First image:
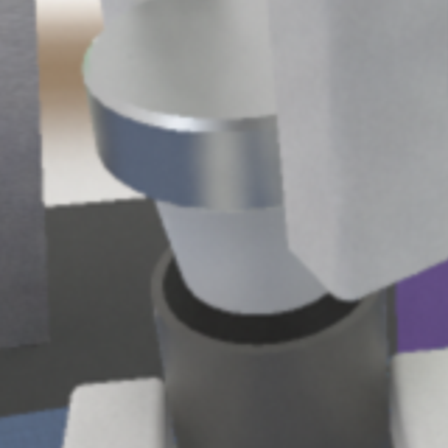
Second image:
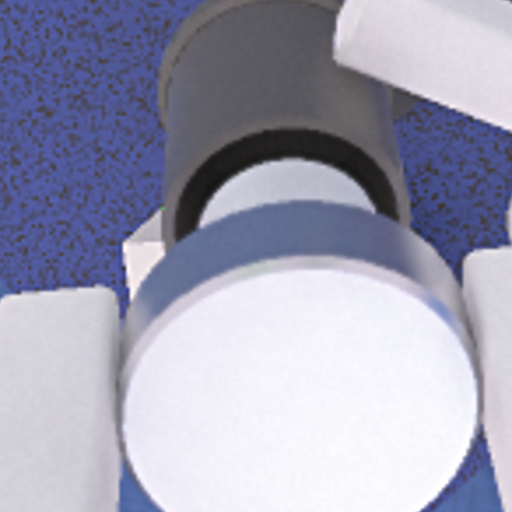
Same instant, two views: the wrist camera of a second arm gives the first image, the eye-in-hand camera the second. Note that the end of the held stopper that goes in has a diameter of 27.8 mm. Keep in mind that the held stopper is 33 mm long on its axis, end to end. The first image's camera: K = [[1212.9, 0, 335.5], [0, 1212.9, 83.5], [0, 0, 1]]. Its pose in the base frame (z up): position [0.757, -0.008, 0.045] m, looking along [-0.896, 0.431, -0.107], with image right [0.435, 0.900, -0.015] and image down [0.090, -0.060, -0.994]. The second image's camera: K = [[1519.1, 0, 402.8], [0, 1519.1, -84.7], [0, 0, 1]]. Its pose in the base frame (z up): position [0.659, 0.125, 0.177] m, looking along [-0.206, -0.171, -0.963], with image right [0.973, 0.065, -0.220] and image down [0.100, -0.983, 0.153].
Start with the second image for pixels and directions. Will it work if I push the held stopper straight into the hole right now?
Yes. It's lined up and straight, so guide it straight in.
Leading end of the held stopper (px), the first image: (266, 259)
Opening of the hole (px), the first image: (267, 273)
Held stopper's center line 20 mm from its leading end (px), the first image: (253, 131)
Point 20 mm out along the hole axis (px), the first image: (255, 148)
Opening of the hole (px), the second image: (287, 225)
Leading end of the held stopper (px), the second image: (288, 237)
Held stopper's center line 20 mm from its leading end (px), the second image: (296, 339)
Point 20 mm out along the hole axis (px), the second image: (295, 325)
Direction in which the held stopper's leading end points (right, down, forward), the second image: [-0.11, -0.38, 0.92]
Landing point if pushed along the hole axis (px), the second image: (287, 226)
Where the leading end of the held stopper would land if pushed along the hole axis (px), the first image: (267, 274)
